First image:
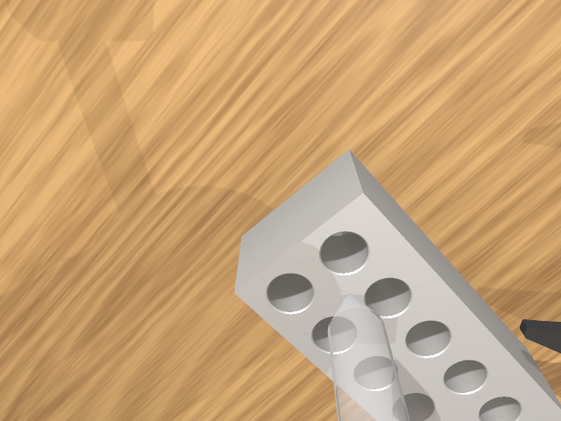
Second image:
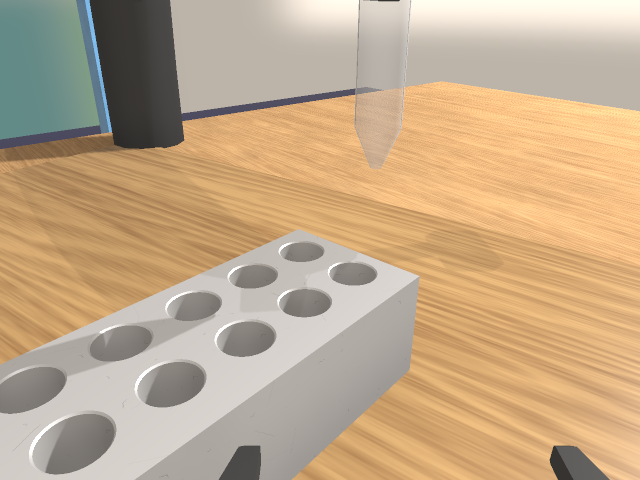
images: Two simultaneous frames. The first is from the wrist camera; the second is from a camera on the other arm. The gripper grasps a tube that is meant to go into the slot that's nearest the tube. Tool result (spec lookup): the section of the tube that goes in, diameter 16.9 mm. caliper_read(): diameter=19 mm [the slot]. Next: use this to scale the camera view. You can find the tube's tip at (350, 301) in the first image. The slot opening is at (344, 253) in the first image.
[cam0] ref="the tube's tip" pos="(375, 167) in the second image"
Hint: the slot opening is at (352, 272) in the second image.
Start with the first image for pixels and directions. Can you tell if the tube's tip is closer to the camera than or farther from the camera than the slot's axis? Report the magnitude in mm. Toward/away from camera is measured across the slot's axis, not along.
8.3 mm closer
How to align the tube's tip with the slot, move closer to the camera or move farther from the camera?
Farther
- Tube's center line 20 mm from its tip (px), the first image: (358, 342)
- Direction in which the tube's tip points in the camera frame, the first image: [0.00, -0.44, 0.90]
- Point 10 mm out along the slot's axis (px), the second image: (353, 250)
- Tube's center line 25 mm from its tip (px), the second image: (379, 99)
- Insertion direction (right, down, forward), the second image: [0.00, 0.90, 0.44]
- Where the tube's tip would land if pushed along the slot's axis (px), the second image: (370, 268)
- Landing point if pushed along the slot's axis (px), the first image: (338, 236)
